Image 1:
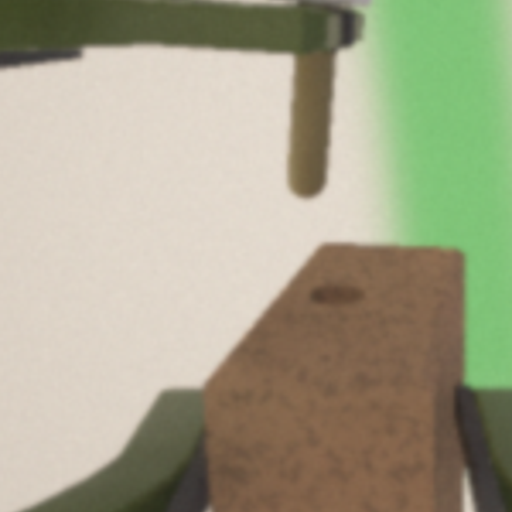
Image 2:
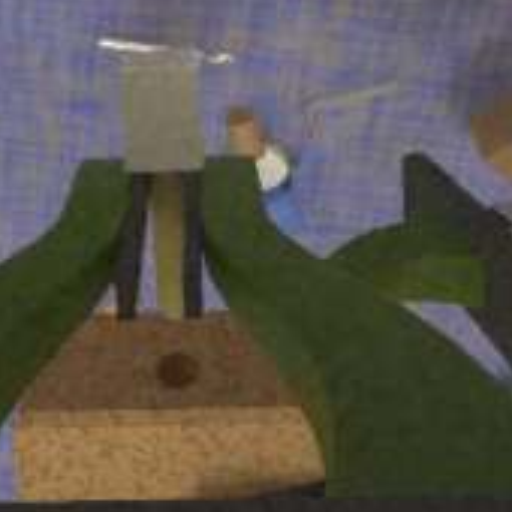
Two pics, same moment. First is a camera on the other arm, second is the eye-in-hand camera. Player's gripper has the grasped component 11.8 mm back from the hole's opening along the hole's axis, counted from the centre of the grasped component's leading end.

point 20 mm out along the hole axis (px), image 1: [333, 130]
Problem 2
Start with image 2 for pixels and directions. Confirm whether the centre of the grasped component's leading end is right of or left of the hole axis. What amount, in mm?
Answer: right, 0.1 mm
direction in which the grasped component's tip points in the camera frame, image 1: [-0.09, 0.98, 0.18]
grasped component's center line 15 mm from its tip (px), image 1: [314, 71]
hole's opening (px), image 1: [337, 294]
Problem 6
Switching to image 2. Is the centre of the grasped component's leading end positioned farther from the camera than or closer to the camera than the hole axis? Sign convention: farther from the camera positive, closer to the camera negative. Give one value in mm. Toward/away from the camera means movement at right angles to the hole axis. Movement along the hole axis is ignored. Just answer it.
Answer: -3.5
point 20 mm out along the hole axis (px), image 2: [173, 248]
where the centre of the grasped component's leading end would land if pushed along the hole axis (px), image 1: [308, 293]
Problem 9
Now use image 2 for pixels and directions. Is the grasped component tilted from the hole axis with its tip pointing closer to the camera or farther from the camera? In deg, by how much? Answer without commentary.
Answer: closer, 5.4°
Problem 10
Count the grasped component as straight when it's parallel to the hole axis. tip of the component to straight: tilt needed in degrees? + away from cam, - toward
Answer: +5.4°
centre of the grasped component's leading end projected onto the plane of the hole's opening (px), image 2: [177, 389]
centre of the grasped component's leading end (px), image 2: [175, 316]
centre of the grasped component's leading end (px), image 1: [305, 198]
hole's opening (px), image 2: [176, 370]
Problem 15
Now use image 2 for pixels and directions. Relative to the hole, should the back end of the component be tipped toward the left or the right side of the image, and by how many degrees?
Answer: Toward the right side, 1.6 degrees
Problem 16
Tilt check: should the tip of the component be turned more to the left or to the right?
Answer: left
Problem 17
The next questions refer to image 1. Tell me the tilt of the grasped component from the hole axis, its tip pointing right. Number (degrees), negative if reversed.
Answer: -5.6
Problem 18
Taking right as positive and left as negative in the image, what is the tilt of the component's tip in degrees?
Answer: -5.6°
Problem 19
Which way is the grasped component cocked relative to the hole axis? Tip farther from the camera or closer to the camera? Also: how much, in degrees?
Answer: closer, 0.4°
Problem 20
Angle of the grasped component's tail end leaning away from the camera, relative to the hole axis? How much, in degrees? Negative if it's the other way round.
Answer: 0.4
